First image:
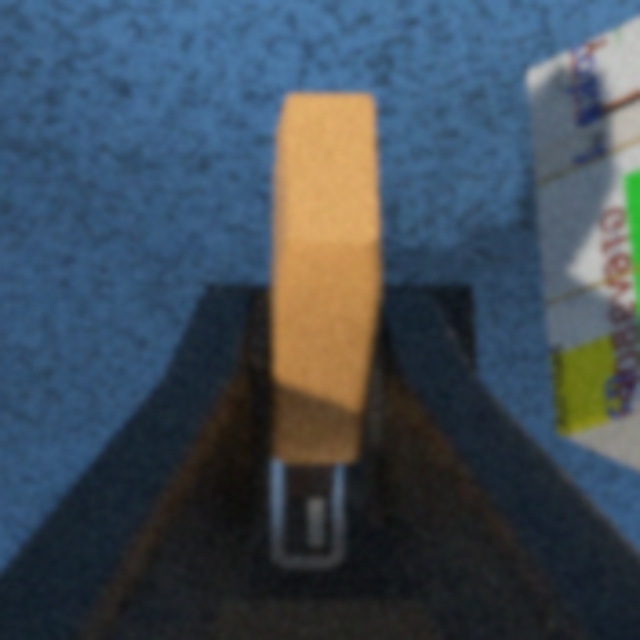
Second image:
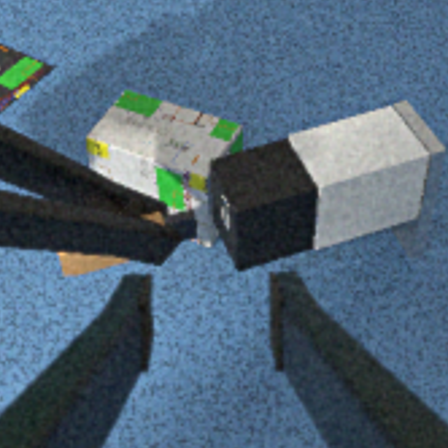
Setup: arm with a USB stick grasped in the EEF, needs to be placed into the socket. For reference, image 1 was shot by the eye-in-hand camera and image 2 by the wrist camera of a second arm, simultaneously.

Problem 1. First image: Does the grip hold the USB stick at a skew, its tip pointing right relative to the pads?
no
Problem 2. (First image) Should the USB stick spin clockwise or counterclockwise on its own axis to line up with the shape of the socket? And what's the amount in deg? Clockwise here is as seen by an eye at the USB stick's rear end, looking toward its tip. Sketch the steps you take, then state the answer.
Across its tip, its midline runs from (284, 438) to (332, 438)
Matched to the socket, that would run from (284, 438) to (332, 439)
So it's rolled about 1° counterclockwise
Answer: clockwise, 1°
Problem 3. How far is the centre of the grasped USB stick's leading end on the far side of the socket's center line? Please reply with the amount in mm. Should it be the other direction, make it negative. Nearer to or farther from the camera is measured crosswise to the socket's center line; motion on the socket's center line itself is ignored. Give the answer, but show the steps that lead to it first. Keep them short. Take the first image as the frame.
The first image: tip at (308, 438), socket at (307, 495)
The second image: tip at (195, 223), socket at (225, 212)
Let g be the gap along the axis, d the offset away from the first image's camera, and s the offset to the right in the first image
s ≈ 0.2 mm
In the first image it looks 5.2 mm out along the axis: 0.36 g + 0.93 d = 5.2
In the second image it looks 12.0 mm out along the axis: 0.98 g + 0.16 d + 0.14 s = 12.0
Solving: g = 12.1 mm, d = 0.9 mm
Answer: +0.9
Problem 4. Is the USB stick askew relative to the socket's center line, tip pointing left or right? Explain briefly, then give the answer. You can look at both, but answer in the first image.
Tip at (308, 438)
50 mm back along its center line: (330, 175)
If it were straight, that would be at (305, 175)
The difference has a component of 24.9 px right
At about 13.52 px/mm, that's 24.9 / 13.52 = 1.8 mm
Its rear end leans asin(1.8 / 50) = 2° that way, so its tip points left
Answer: left
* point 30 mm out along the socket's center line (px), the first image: (305, 369)
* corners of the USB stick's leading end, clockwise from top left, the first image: (284, 379), (331, 379), (334, 499), (285, 499)
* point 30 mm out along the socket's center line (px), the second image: (149, 235)
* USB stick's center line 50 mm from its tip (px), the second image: (63, 258)
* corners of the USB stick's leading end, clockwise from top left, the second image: (192, 207), (196, 216), (198, 237), (194, 229)
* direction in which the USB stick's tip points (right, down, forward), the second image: [0.96, -0.24, 0.16]
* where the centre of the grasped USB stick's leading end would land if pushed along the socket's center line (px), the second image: (225, 213)
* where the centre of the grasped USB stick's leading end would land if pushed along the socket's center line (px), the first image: (309, 486)
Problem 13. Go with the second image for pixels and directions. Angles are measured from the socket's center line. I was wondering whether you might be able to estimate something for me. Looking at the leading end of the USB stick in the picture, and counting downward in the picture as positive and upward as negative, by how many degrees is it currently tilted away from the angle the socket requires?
+2°
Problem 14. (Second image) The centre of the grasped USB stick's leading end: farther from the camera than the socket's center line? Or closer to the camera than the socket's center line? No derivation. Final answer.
farther
